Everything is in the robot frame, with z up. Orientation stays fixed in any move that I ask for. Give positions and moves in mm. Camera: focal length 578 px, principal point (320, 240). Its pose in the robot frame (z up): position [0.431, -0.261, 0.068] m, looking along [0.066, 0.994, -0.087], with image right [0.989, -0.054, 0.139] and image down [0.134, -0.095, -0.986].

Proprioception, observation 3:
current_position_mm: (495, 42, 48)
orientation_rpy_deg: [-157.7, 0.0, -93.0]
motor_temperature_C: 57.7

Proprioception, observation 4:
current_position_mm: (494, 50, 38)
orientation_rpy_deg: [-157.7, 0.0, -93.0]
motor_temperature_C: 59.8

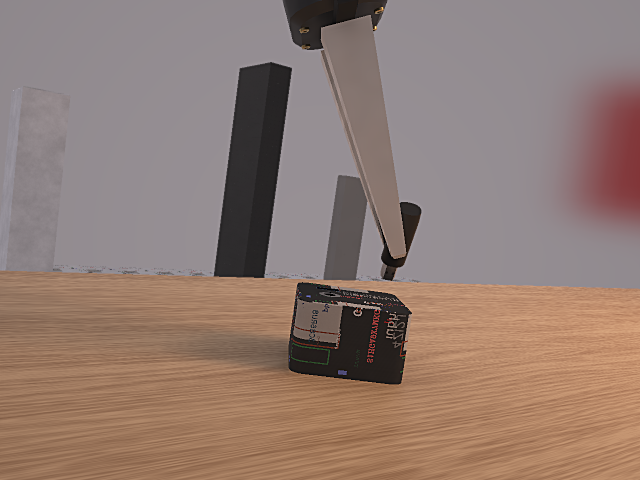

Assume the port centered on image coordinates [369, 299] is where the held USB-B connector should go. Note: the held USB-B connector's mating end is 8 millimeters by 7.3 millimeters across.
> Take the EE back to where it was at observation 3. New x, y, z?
(495, 42, 48)
